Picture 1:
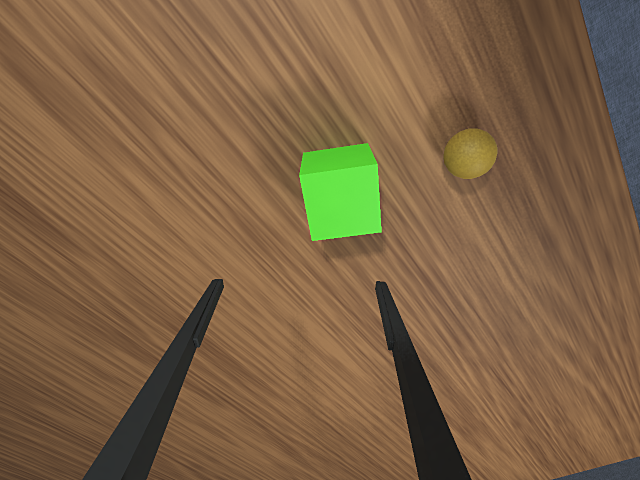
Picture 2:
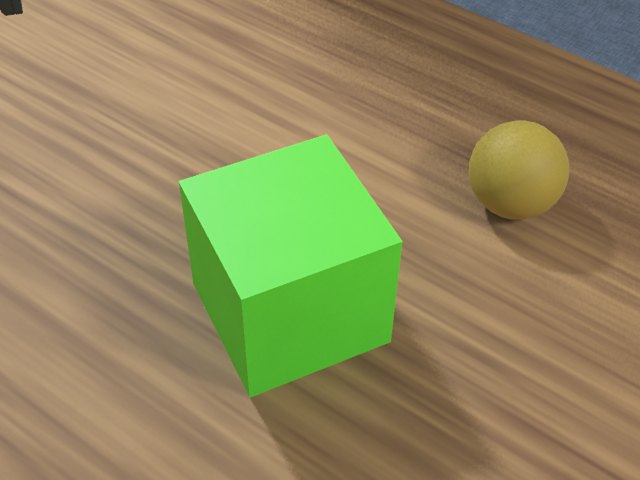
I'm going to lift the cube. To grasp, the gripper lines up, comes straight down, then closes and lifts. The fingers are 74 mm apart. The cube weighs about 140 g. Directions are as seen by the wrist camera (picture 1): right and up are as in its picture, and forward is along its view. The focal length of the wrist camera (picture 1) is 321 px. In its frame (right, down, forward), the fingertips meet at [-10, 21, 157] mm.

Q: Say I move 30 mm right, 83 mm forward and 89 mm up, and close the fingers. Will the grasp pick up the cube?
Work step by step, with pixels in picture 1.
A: Open fingertips: [297, 148] and [396, 150]
Their height above the table: 24 mm
Way in: clear.
The fingers overlap it by 29 mm from their tips.
They meet a corner or a slope.
That's too steep for friction to hold.
Answer: No.

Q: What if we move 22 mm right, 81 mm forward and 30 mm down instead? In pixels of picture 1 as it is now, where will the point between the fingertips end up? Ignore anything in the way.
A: [336, 309]

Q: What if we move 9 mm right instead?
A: [318, 284]

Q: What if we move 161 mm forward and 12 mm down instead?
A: [309, 274]

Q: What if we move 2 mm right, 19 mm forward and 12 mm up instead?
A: [305, 257]

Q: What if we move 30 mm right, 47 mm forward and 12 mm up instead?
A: [351, 254]

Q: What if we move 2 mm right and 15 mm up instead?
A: [303, 252]

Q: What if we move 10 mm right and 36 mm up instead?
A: [320, 208]

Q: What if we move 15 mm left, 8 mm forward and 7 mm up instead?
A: [270, 267]
